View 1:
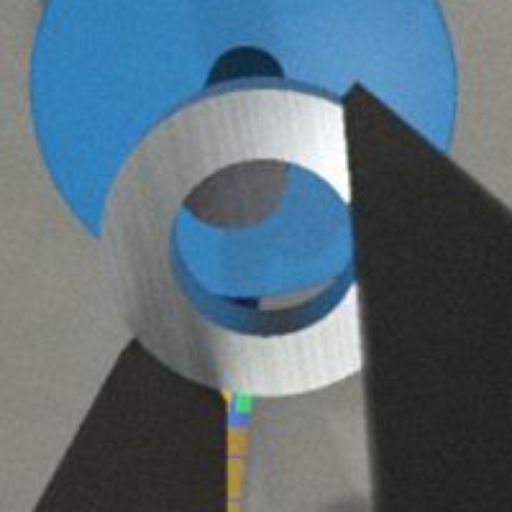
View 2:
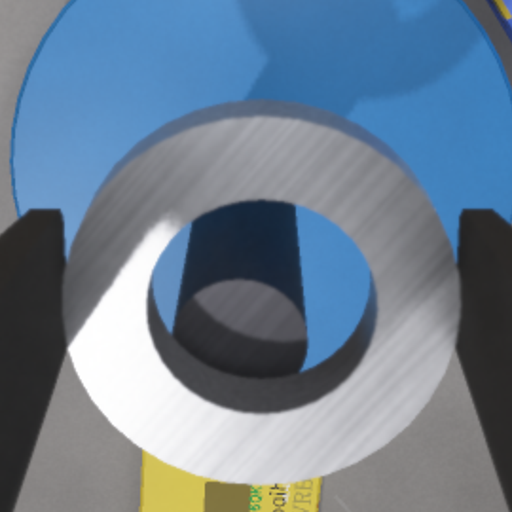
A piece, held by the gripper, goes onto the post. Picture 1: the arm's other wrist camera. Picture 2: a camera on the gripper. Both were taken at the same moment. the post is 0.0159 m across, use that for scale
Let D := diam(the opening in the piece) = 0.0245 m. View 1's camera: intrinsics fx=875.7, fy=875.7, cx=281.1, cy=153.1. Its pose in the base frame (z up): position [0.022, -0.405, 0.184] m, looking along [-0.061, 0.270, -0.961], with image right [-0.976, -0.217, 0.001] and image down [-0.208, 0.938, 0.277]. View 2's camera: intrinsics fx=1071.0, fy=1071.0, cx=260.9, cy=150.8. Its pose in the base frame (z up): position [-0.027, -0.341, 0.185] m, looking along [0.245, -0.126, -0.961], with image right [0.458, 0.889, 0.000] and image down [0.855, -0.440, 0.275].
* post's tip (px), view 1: [230, 174]
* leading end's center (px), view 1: [265, 227]
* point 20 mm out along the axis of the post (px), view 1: [220, 227]
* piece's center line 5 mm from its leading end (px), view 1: [265, 241]
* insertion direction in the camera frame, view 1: [0.00, -0.28, 0.96]
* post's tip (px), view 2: [239, 343]
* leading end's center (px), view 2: [261, 280]
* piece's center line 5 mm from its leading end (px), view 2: [261, 298]
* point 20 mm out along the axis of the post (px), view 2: [235, 435]
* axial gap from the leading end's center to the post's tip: 1.1 mm
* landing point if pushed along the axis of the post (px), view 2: [261, 276]
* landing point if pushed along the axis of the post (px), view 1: [266, 224]
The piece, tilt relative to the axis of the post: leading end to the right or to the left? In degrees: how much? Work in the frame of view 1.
0 degrees
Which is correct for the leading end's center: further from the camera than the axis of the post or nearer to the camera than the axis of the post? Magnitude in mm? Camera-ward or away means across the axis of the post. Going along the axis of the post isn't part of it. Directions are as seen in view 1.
further, 6.7 mm
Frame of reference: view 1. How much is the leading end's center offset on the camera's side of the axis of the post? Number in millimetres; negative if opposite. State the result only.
-6.7
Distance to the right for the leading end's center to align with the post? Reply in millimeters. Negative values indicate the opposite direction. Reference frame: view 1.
-5.6
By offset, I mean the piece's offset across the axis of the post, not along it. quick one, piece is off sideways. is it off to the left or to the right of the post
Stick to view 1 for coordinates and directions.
to the right
